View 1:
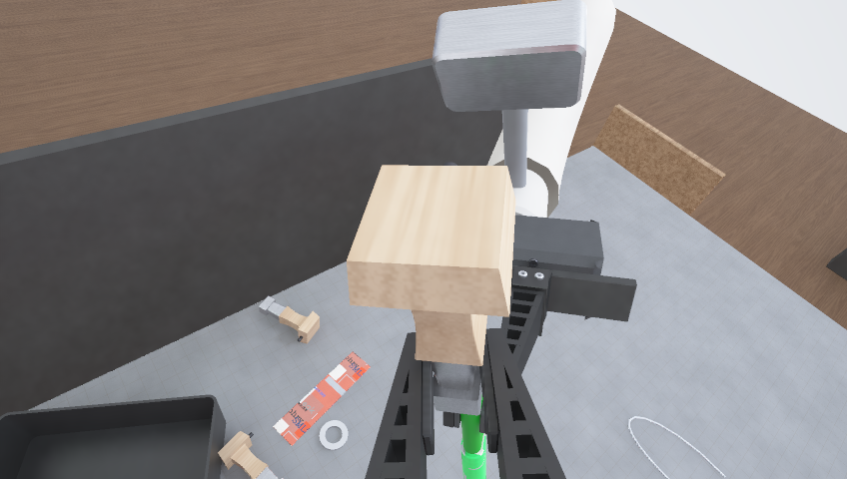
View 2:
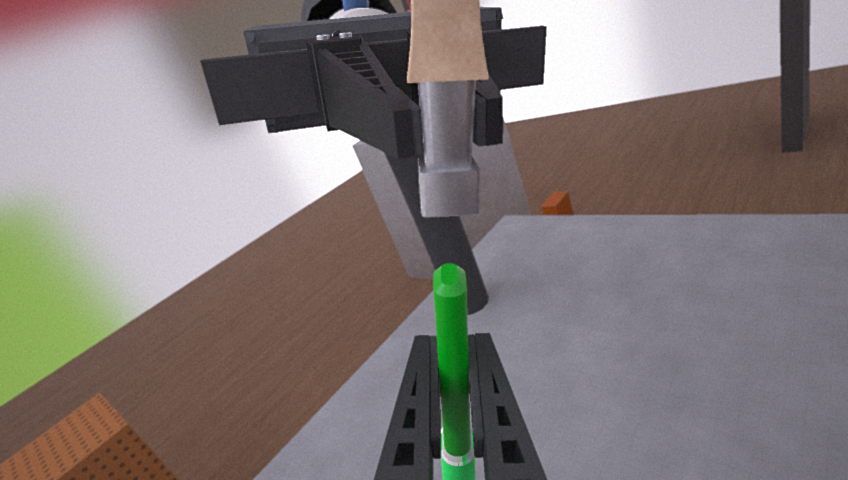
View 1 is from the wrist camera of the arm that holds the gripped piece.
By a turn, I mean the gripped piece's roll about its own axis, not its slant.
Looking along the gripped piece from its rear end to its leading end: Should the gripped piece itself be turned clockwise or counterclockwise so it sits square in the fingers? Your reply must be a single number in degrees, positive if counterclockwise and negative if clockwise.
11
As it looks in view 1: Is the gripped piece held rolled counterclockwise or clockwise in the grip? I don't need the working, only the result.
Clockwise
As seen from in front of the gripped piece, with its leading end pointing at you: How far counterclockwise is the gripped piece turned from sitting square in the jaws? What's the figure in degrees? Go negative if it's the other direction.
11
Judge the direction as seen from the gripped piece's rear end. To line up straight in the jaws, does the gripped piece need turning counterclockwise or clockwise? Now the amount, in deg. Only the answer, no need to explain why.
Counterclockwise, 11°
